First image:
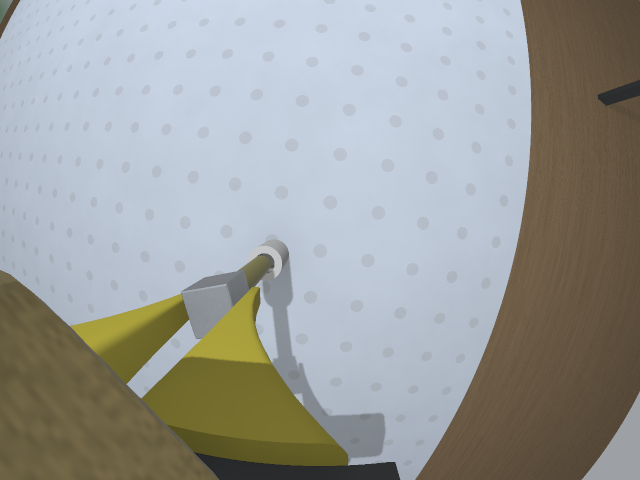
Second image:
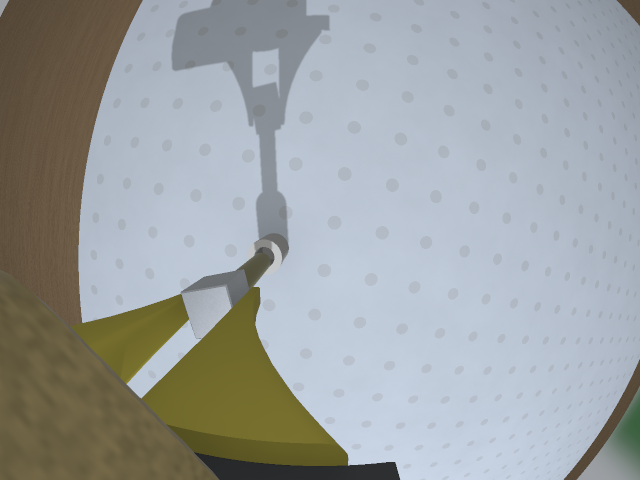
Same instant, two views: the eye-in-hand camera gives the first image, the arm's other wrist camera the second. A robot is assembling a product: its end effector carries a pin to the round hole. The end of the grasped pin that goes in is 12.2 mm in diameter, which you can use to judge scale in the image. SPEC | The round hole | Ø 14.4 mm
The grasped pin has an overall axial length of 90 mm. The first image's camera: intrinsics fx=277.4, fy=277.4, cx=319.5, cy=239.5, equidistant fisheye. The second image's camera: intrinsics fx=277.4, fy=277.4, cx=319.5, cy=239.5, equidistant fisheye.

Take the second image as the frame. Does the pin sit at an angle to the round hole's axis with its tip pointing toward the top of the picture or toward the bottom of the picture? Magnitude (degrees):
0°
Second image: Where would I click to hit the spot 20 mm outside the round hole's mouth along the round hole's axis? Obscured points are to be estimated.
(257, 263)
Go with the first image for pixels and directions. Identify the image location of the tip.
(261, 264)
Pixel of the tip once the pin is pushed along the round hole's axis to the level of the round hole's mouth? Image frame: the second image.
(264, 259)
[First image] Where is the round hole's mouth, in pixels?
(264, 263)
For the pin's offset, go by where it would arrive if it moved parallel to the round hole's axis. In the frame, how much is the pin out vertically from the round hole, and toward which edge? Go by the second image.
1.1 mm, toward the bottom edge
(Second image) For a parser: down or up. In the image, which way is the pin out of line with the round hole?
down
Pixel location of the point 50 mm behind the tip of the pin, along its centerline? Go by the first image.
(240, 284)
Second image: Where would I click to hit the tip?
(261, 261)
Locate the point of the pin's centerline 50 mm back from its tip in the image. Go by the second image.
(240, 283)
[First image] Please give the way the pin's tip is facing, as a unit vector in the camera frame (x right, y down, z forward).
[0.00, -0.10, 0.99]
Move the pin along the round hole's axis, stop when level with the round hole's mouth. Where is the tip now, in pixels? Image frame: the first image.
(264, 261)
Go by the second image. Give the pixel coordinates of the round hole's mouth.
(264, 257)
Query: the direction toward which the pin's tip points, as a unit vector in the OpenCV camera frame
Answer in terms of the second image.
[0.00, -0.13, 0.99]
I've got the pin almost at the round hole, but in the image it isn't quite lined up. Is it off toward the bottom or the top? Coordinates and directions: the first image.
top
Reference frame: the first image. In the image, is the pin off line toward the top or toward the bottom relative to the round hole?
Toward the top
